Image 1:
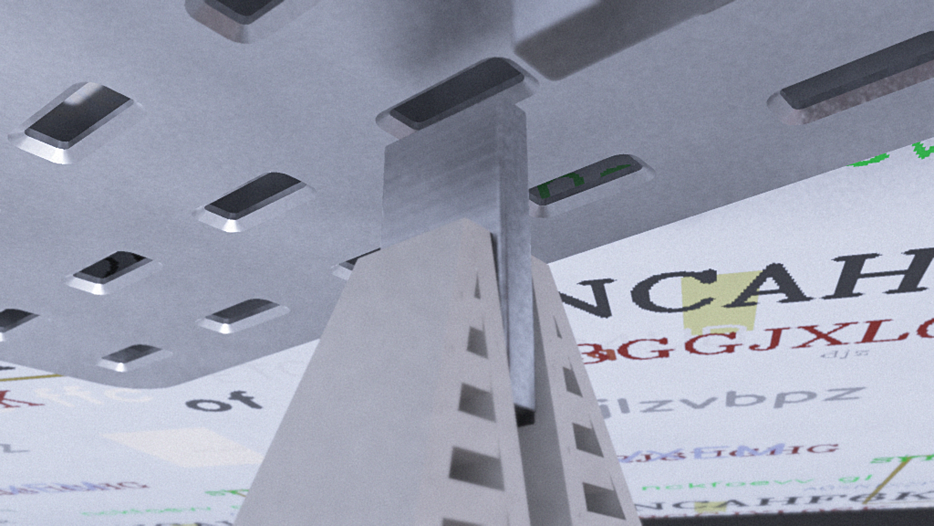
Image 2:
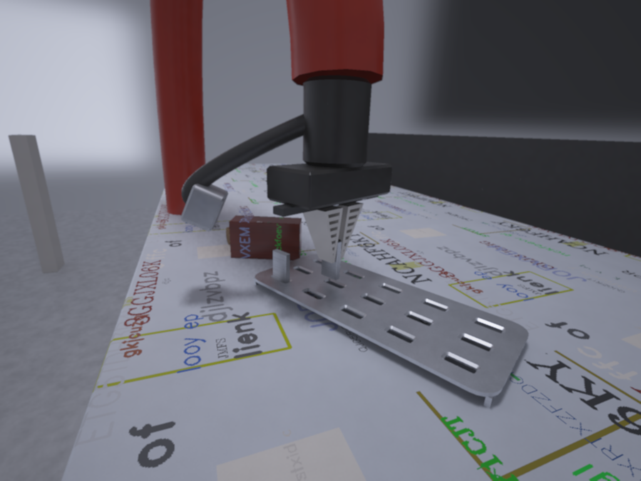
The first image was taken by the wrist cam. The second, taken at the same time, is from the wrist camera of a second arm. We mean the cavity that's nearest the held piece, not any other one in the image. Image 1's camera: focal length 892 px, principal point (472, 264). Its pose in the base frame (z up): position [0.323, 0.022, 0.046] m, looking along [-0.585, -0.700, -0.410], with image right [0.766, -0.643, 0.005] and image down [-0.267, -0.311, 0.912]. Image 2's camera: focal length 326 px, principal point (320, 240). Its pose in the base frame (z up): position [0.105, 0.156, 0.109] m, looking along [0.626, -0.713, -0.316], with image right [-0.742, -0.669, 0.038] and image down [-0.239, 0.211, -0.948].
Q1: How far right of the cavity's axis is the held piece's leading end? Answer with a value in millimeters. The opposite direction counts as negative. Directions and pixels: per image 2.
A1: -4.6
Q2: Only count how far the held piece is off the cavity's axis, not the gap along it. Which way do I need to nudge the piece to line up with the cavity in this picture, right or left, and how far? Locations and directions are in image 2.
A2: Right, 4.6 mm
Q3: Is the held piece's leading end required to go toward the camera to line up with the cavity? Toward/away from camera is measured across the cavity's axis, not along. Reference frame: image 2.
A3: no
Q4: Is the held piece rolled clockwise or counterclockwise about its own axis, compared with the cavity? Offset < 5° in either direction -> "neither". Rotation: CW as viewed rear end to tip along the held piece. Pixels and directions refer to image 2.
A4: neither
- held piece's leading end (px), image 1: (453, 130)
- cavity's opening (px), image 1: (454, 104)
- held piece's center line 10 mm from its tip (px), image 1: (452, 209)
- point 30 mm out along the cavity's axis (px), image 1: (454, 340)
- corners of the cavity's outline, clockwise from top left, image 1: (385, 120), (497, 63), (528, 87), (417, 140)
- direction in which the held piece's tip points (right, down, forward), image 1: [0.00, -0.91, 0.41]
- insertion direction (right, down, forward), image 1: [0.00, -0.91, 0.41]
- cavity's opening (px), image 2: (335, 283)
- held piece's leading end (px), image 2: (330, 276)
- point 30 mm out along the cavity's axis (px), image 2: (336, 250)
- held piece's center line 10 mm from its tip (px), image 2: (330, 265)
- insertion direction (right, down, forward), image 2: [-0.04, 0.95, 0.32]
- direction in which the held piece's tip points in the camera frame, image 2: [-0.04, 0.95, 0.32]
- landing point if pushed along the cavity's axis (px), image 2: (329, 283)
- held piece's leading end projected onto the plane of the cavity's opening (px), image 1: (453, 81)
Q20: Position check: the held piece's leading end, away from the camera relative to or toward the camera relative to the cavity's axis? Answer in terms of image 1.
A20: toward
